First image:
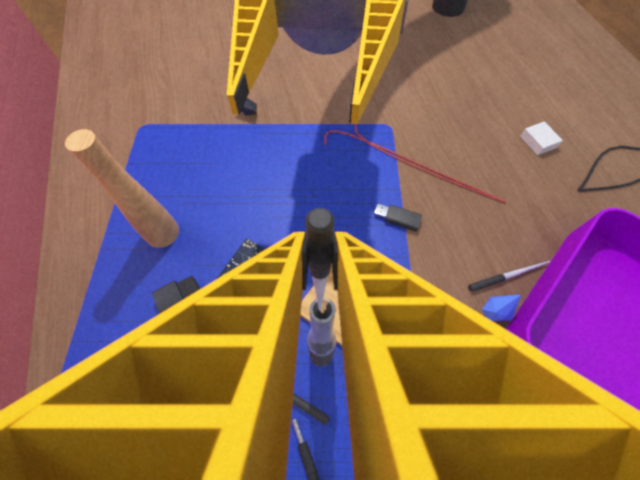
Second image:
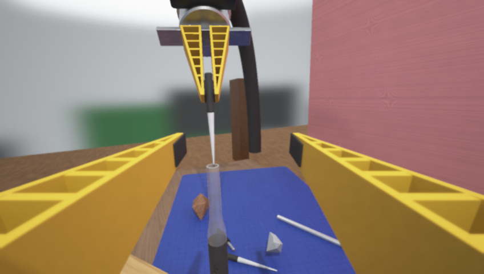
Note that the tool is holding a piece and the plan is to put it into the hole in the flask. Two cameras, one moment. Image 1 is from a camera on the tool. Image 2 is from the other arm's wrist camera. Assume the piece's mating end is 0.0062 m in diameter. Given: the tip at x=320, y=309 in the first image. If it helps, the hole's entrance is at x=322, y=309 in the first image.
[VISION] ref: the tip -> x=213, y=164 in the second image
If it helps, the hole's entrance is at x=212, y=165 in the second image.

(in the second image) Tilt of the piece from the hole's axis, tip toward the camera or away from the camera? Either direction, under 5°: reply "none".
none

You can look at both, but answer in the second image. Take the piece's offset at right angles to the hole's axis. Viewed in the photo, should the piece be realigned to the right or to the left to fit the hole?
Left

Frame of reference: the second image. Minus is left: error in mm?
1.2 mm

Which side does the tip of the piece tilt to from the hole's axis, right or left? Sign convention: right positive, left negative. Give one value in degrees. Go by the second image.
0

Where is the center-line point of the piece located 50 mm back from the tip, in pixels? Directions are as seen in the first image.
x=320, y=271

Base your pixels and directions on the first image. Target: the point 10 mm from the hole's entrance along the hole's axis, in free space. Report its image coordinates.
x=322, y=303

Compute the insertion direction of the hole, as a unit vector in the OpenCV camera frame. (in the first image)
[0.00, 0.45, 0.90]

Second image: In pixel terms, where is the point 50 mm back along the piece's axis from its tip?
x=210, y=113

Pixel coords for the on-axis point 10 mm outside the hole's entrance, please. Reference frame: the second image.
x=212, y=156

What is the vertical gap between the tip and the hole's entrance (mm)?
1.5 mm

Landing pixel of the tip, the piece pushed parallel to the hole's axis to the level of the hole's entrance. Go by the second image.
x=213, y=165

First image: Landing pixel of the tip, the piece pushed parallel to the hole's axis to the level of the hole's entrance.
x=320, y=309
